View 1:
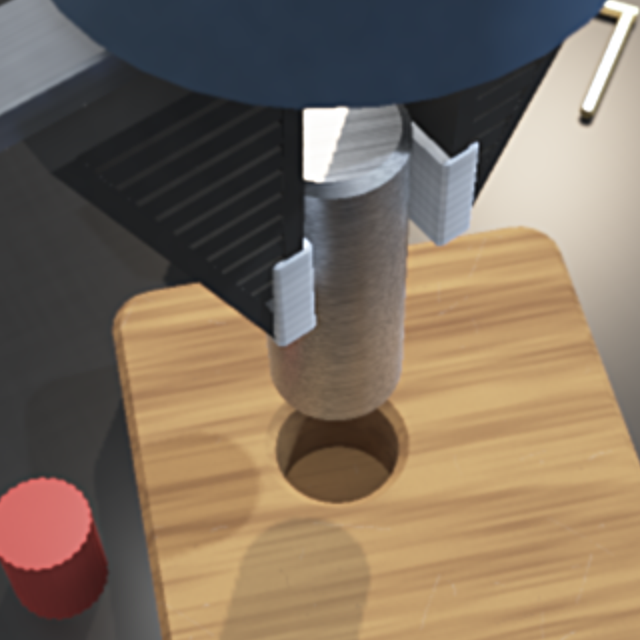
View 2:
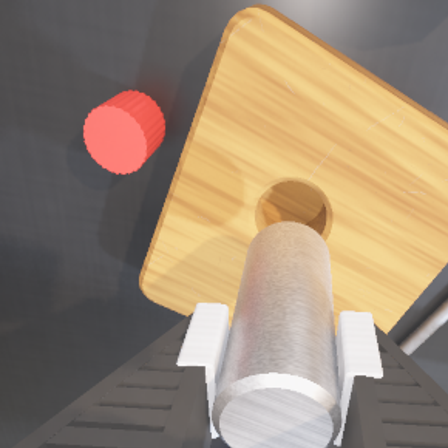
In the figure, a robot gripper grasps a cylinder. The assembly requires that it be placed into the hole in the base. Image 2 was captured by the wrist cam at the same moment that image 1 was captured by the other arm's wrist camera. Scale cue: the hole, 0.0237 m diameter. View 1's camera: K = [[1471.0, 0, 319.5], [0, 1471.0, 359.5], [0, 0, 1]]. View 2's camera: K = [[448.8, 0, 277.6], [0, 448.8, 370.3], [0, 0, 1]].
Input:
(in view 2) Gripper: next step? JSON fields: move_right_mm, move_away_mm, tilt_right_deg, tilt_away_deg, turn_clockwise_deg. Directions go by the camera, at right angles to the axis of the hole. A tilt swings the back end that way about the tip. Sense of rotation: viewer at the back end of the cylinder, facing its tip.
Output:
{"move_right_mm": -0.1, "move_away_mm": 0.0, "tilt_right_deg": 0, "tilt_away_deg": 0, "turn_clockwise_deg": 0}
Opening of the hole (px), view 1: [336, 443]
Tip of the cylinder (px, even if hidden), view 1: [335, 367]
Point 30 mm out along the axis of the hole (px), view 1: [334, 358]
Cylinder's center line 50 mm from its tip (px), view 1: [331, 185]
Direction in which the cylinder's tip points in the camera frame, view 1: [0.02, 0.54, 0.84]
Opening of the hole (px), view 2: [290, 220]
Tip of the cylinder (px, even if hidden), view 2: [288, 259]
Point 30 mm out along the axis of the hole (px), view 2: [287, 264]
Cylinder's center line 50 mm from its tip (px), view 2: [279, 379]
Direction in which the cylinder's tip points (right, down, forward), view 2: [0.05, -0.66, 0.75]
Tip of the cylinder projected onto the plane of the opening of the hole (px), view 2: [290, 220]
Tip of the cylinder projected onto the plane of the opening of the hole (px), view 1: [337, 443]
